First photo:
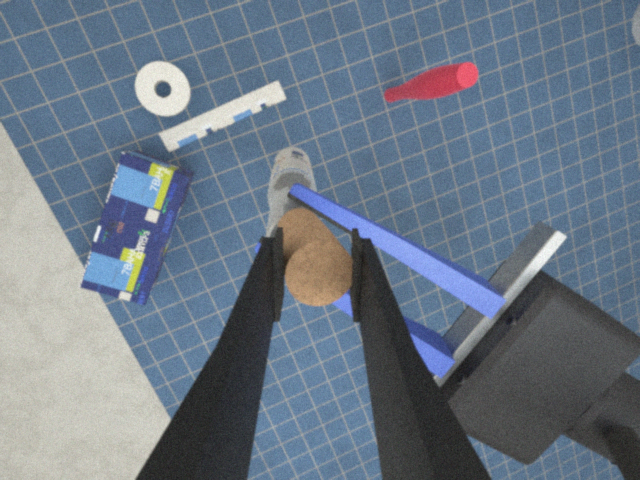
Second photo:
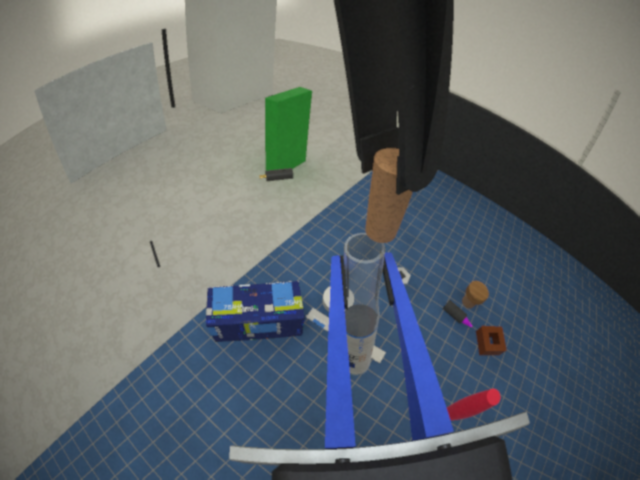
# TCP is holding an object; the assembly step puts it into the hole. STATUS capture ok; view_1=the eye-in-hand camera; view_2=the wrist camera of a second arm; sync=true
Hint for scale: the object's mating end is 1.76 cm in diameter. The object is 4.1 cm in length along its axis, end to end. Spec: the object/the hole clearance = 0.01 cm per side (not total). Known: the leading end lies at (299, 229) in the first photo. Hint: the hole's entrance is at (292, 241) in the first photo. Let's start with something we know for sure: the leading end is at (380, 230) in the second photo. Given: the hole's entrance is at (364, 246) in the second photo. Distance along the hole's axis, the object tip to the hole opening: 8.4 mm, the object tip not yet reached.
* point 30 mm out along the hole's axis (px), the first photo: (292, 275)
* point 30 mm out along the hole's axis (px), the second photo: (366, 198)
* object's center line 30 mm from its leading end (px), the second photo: (392, 182)
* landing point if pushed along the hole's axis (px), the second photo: (379, 242)
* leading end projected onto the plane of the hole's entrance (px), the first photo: (298, 221)

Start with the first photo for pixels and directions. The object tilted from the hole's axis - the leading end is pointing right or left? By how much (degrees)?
left, 7°

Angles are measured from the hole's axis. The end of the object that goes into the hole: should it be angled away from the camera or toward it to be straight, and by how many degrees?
Toward the camera, 2°

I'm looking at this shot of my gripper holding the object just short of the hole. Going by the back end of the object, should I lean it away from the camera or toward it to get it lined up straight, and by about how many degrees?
Away from the camera, 2°

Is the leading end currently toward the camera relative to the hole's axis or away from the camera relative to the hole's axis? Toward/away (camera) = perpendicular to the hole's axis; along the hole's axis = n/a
toward

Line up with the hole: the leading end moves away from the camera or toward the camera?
away

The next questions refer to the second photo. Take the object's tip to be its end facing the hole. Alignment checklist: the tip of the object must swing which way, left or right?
right

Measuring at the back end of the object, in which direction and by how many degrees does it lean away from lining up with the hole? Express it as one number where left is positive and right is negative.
-6°
